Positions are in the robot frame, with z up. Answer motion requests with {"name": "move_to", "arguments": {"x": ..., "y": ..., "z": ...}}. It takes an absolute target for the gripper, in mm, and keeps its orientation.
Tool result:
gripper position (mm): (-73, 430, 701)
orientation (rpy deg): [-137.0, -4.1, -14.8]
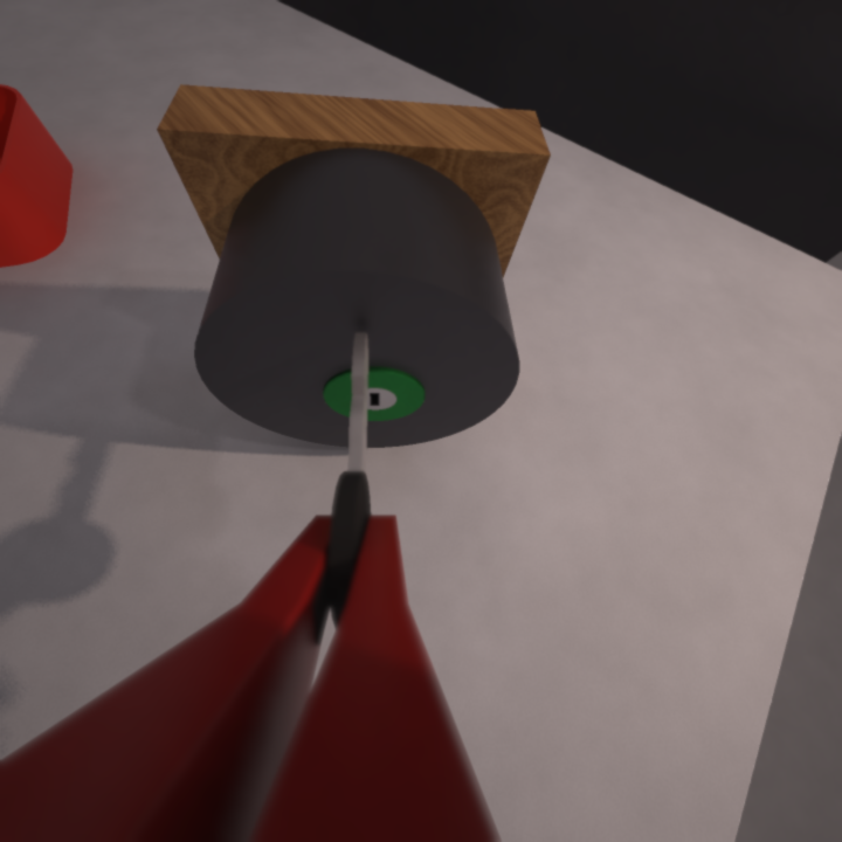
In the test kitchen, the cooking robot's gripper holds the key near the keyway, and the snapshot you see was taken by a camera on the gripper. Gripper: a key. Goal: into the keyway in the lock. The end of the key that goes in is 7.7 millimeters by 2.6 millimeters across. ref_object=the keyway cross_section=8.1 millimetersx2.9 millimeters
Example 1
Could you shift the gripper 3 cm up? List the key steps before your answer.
Now at (-73, 430, 701)
Move by (0, 0, 30)
x: -73 + 0 = -73
y: 430 + 0 = 430
z: 701 + 30 = 731
Answer: {"name": "move_to", "arguments": {"x": -73, "y": 430, "z": 731}}
